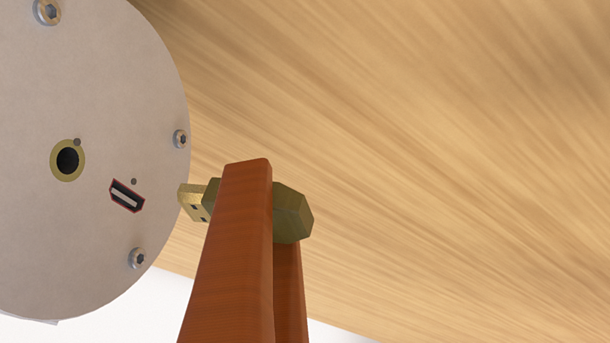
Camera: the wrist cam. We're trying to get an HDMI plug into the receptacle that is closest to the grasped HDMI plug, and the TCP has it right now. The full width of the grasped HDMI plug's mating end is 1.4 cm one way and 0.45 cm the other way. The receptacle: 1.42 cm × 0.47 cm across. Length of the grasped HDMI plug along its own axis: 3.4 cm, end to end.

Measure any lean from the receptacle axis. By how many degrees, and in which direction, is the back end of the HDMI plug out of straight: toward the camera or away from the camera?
2°, away from the camera

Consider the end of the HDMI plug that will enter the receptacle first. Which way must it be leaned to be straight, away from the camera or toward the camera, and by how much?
Away from the camera, 2°

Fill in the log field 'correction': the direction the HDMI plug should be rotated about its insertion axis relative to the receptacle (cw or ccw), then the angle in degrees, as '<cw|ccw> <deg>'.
ccw 11

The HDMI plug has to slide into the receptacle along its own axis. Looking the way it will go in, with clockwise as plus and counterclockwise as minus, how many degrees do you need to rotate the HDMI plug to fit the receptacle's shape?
-11°
